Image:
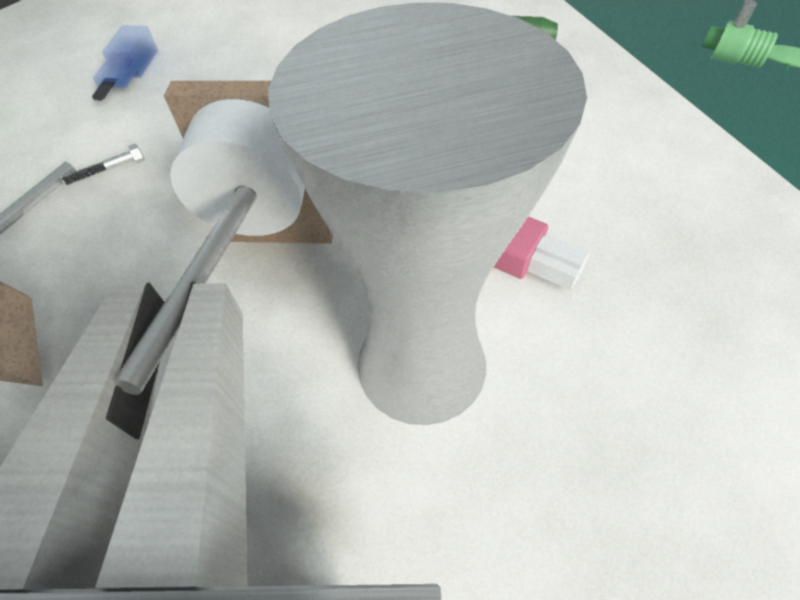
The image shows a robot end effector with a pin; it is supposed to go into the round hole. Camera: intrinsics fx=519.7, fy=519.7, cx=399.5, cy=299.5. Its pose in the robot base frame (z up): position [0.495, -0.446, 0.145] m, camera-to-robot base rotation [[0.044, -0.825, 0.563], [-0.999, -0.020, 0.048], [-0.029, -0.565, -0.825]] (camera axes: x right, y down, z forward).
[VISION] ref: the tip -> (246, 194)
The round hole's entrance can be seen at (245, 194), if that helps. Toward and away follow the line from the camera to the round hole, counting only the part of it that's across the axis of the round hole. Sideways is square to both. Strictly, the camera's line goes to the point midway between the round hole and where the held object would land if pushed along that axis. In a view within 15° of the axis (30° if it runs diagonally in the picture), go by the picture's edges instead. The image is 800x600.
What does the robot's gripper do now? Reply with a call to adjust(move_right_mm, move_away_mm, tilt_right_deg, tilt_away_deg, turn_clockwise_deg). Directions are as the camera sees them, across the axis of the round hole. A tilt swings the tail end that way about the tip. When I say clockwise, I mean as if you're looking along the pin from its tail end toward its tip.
adjust(-0.2, 2.1, 11, 2, 0)
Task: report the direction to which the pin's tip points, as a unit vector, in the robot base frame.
[0.98, -0.15, -0.11]
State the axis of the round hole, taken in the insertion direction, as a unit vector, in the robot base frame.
[1.00, 0.00, 0.00]
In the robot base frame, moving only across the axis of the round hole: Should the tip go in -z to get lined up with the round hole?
yes
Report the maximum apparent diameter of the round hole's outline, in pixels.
22
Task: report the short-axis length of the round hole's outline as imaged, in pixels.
14
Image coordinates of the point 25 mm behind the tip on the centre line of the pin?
(204, 261)
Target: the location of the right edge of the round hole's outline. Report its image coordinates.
(255, 197)
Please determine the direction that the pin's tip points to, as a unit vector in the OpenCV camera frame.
[0.20, -0.75, 0.63]
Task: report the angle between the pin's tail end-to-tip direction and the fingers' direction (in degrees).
14.4
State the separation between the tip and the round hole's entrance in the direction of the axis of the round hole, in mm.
2.0
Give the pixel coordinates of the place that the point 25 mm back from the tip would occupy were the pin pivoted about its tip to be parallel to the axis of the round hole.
(224, 270)
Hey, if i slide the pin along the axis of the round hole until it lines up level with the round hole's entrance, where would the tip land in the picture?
(247, 189)
